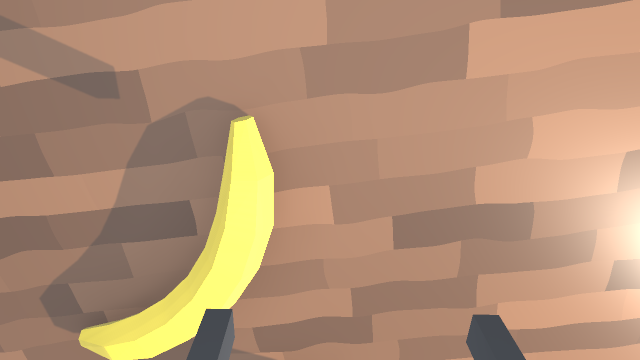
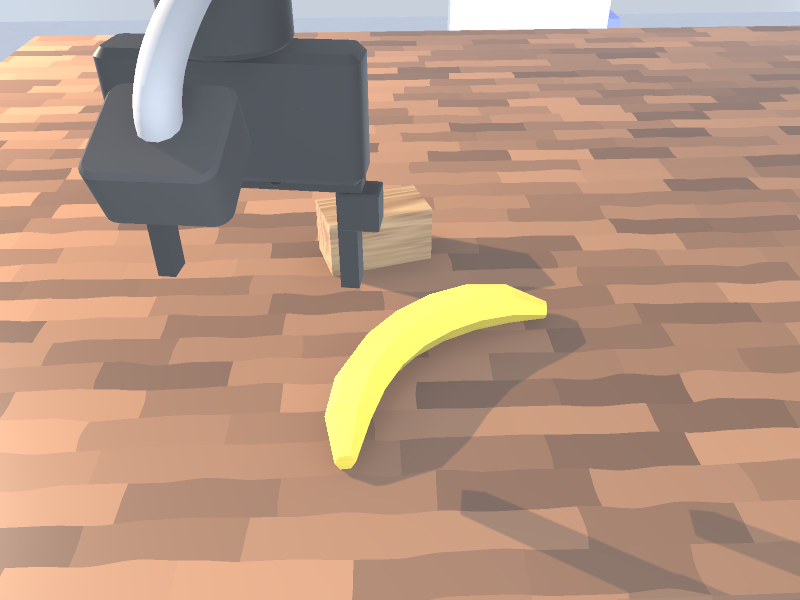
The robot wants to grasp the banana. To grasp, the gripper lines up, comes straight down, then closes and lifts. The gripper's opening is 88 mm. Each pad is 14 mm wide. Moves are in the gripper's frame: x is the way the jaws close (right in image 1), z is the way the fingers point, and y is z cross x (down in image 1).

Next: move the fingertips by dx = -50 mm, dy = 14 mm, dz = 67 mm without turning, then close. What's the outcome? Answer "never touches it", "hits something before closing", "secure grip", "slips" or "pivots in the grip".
secure grip

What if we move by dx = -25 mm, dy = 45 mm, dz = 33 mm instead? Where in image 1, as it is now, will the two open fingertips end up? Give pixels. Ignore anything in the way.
(202, 339) and (377, 343)

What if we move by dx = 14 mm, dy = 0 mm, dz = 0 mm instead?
(271, 323) and (505, 328)
